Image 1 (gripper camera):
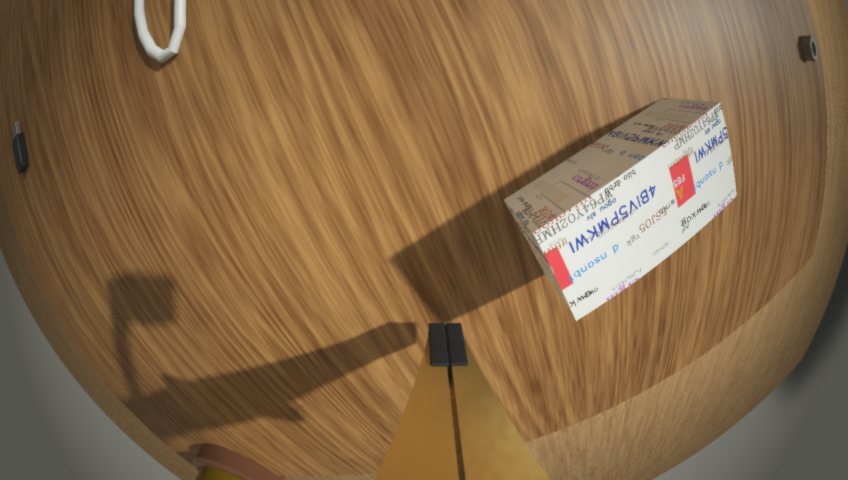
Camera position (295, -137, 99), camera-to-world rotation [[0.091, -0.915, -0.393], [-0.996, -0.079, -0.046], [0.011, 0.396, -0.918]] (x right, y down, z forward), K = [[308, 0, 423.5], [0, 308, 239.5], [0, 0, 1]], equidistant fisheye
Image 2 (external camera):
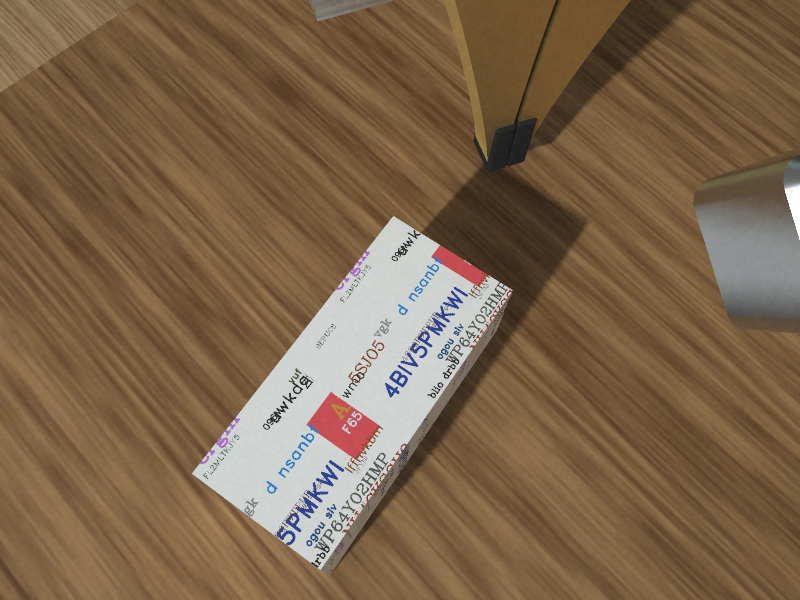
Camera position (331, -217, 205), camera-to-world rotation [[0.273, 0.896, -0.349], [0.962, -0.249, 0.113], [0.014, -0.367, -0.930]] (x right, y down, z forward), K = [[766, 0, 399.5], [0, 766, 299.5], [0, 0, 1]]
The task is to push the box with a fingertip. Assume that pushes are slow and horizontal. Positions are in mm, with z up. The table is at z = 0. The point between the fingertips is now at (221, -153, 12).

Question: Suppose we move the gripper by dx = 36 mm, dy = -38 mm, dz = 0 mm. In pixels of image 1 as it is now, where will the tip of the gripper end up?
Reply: (566, 254)

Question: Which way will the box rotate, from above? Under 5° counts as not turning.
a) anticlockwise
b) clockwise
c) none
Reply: c

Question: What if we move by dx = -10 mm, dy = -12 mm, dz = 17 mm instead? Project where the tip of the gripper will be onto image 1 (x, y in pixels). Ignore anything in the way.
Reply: (478, 387)
